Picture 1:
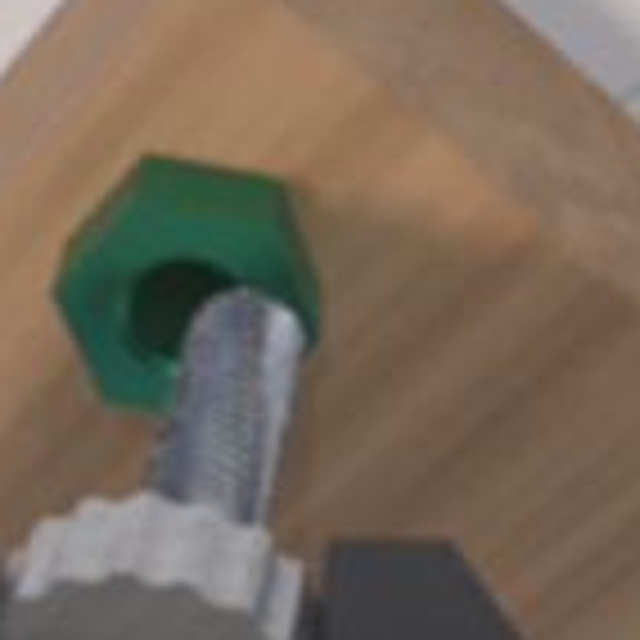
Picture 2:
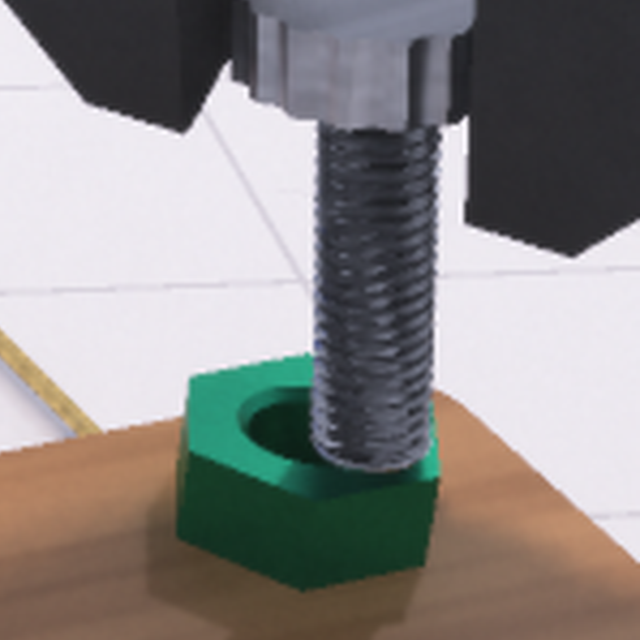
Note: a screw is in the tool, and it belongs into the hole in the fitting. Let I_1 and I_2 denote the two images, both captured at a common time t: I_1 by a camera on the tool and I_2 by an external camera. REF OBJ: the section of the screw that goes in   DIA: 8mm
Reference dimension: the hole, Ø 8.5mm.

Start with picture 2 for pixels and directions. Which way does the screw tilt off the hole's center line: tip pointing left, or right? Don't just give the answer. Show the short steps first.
Tip at (370, 443)
30 mm back along its center line: (380, 47)
If it were straight, that would be at (435, 47)
The difference has a component of 54.3 px left
At about 16.36 px/mm, that's 54.3 / 16.36 = 3.3 mm
Its back end leans asin(3.3 / 30) = 6° that way, so its tip points right
Answer: right

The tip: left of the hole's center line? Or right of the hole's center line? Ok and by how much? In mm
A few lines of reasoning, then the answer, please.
Tip at (370, 443), hole at (312, 425)
Gap along the axis ≈ 0.6 mm
Pushed straight in, it lands at (369, 450)
Its miss has a component of 60.9 px right
Scale that way ≈ 15.34 px/mm
Offset = 60.9 / 15.34 = 4.0 mm
Answer: right, 4.0 mm

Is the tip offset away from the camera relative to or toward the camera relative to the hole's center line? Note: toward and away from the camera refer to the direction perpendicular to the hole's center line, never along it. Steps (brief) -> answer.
Picture 2: tip at (370, 443), hole at (312, 425)
Picture 1: tip at (248, 337), hole at (185, 318)
Let g be the gap along the axis, d the offset away from picture 2's camera, and s the offset to the right in picture 2
s ≈ 4.0 mm
In picture 2 it looks -0.6 mm out along the axis: 0.85 g + 0.53 d = -0.6
In picture 1 it looks 0.6 mm out along the axis: 0.52 g - 0.79 d - 0.32 s = 0.6
Solving: g = 0.6 mm, d = -2.0 mm
Answer: toward

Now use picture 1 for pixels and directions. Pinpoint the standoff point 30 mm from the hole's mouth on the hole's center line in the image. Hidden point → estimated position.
(140, 601)

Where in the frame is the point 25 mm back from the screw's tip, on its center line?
(180, 579)

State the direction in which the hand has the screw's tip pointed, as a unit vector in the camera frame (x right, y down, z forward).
[0.14, -0.59, 0.79]

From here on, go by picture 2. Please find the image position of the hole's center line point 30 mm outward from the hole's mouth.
(372, 32)

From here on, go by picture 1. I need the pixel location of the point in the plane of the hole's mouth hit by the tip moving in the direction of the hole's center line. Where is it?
(248, 333)

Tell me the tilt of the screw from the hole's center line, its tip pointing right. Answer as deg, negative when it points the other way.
6

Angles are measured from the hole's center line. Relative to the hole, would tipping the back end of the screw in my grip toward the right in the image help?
Yes

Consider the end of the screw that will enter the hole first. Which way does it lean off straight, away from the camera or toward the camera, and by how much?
Toward the camera, 3°
